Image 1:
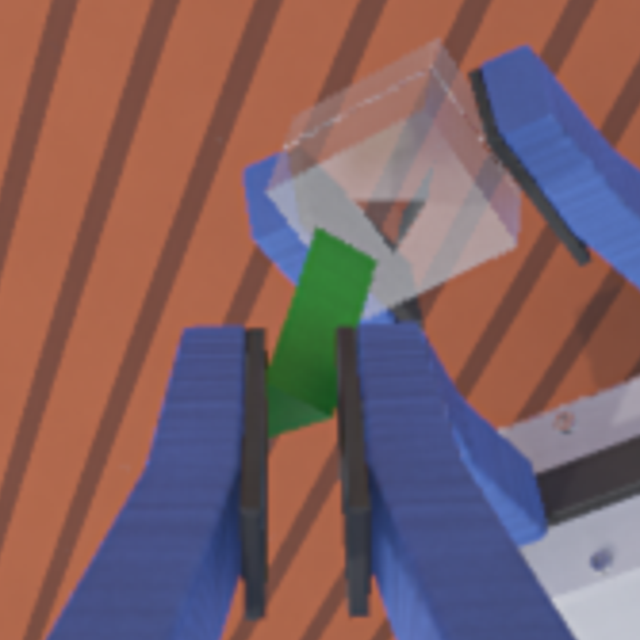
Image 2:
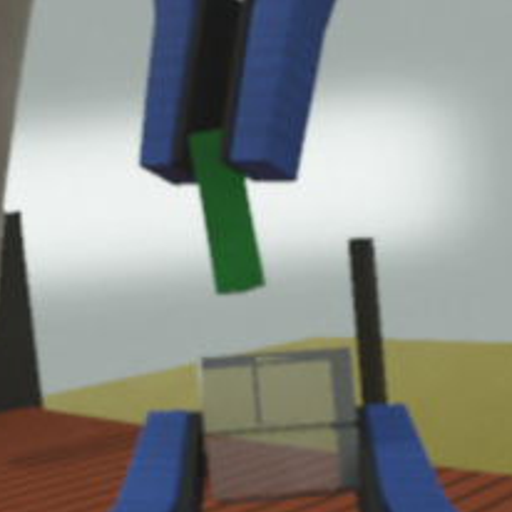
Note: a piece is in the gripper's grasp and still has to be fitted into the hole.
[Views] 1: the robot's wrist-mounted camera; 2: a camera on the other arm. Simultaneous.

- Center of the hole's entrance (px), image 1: [391, 218]
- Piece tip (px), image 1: [337, 256]
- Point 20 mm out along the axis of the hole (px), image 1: [374, 300]
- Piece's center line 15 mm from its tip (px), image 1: [313, 332]
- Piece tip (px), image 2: [240, 291]
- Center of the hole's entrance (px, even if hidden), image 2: [269, 359]
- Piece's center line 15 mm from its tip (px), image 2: [226, 209]
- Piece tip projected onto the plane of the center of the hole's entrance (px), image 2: [246, 363]
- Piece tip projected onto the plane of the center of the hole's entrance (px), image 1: [350, 206]
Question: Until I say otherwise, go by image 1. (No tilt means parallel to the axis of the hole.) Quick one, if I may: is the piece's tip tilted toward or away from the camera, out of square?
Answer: Toward
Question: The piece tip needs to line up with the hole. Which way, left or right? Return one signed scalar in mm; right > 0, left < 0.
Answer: 5.7
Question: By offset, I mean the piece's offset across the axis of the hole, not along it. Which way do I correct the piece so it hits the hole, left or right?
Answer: right
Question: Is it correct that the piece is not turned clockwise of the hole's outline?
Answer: No
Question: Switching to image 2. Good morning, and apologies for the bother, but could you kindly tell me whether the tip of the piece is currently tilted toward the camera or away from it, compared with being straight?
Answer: Away
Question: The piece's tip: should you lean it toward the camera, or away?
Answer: toward
